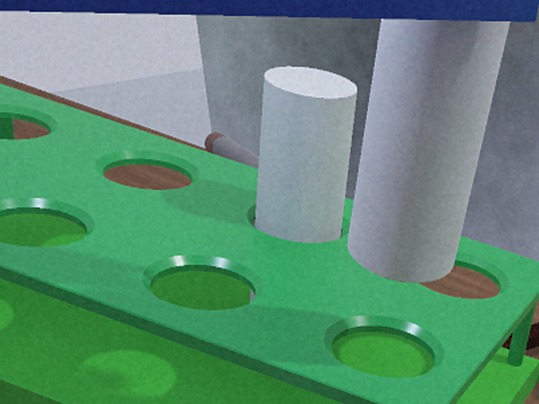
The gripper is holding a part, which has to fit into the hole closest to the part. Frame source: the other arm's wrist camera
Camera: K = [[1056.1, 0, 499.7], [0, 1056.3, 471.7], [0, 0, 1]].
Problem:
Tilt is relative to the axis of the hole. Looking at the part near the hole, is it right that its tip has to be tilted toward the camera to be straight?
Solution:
Yes
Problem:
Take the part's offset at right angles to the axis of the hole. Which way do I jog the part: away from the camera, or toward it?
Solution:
away
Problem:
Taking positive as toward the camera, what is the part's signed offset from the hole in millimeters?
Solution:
+2 mm
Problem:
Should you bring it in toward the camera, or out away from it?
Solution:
Out away from it
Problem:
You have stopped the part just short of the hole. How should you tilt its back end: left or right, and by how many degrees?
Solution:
Left, 2°
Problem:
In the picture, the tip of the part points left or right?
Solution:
left
